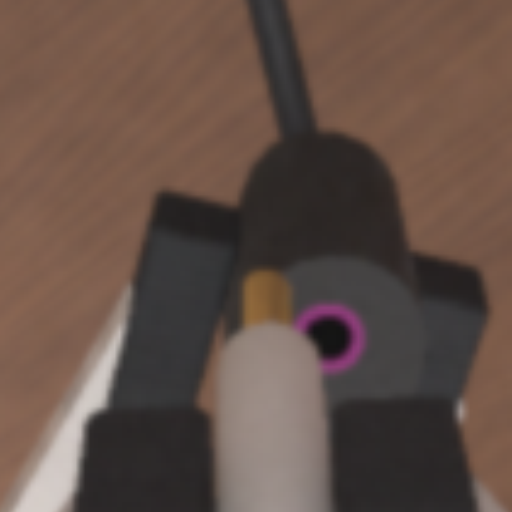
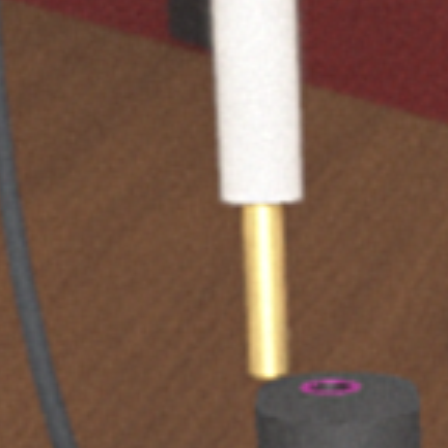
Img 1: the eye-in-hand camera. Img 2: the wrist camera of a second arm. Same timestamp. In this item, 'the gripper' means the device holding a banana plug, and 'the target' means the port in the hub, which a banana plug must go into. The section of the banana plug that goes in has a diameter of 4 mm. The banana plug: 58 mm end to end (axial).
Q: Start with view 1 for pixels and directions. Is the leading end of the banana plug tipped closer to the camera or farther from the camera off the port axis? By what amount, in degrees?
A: 0°
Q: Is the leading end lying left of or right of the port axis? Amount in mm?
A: Left, 5 mm
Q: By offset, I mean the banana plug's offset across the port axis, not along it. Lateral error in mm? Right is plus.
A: -5 mm
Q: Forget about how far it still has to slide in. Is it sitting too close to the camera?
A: Yes
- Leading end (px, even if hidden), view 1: (266, 289)
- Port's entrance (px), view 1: (328, 338)
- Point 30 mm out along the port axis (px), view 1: (343, 488)
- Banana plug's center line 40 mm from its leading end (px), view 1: (274, 494)
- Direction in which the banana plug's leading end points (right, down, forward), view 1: [-0.05, -0.36, 0.93]
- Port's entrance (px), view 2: (330, 387)
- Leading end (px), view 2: (269, 376)
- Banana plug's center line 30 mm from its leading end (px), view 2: (256, 70)
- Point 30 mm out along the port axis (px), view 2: (321, 76)
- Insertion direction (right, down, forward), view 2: [0.01, 0.94, 0.34]
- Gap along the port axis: 1 mm
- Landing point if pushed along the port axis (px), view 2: (269, 381)
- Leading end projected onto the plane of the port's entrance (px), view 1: (266, 287)
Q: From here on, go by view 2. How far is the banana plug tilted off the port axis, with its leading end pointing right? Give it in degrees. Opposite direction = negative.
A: 0
